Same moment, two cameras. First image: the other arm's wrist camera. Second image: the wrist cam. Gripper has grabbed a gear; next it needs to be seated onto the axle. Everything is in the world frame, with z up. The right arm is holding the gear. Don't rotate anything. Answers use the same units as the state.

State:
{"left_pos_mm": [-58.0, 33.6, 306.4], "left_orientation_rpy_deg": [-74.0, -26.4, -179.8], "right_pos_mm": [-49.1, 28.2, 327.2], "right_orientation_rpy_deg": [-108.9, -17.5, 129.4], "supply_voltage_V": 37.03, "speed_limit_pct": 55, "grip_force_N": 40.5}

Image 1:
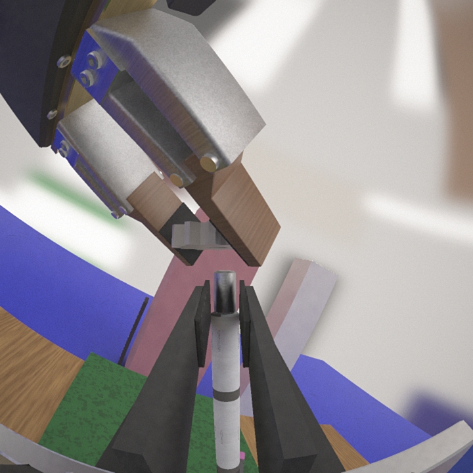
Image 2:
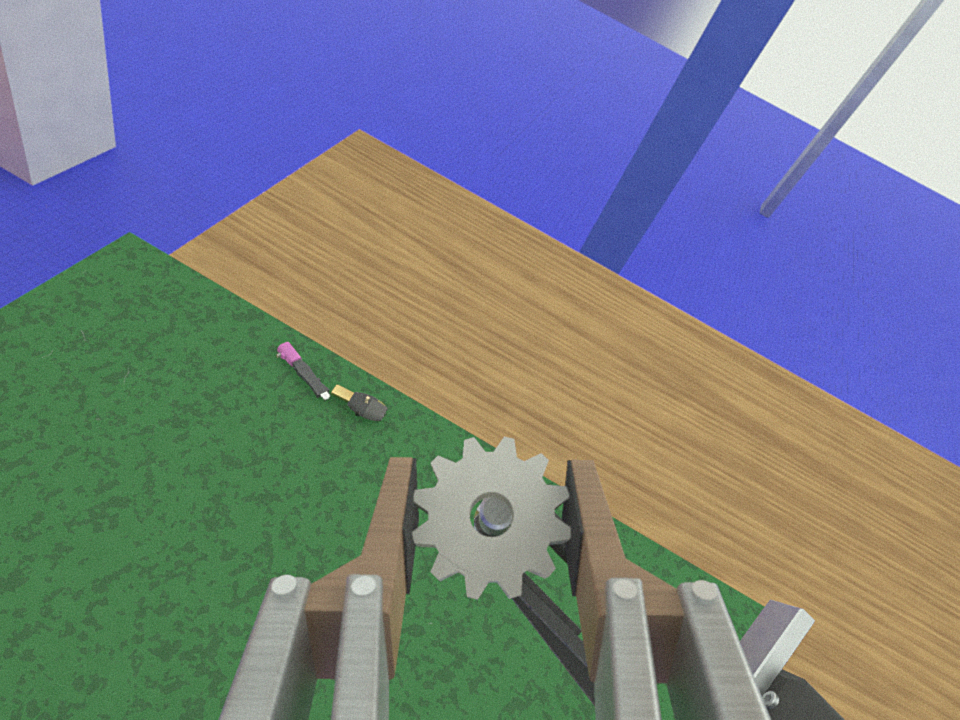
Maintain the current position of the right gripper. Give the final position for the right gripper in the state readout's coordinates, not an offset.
[-49.1, 28.2, 327.2]
